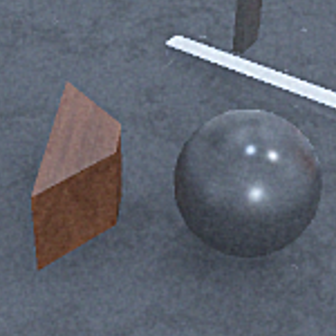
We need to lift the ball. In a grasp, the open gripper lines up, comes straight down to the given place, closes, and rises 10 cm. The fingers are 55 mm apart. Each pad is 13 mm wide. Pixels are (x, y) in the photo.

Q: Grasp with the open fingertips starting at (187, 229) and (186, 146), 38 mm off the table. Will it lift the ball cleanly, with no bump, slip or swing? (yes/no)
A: no
